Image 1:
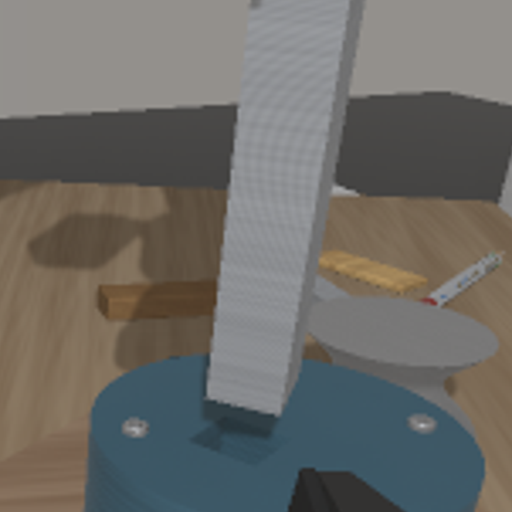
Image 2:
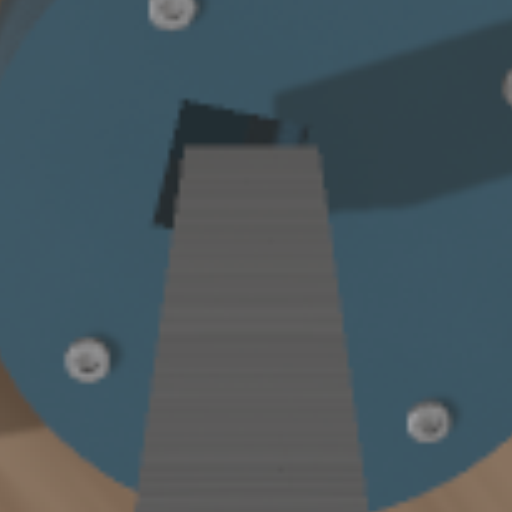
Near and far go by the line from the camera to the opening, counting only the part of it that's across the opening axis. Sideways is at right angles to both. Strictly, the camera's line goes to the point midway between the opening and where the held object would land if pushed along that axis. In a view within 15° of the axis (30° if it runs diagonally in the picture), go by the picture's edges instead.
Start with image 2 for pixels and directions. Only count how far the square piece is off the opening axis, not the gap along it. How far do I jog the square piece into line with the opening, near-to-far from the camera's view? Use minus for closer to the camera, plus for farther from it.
-1 mm
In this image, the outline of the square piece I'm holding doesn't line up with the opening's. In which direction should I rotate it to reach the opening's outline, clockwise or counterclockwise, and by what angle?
Clockwise, 14°.
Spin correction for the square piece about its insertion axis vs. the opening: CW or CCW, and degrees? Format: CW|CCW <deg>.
CW 14
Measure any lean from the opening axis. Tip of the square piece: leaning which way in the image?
Right
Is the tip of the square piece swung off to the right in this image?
Yes.
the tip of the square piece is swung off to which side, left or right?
right
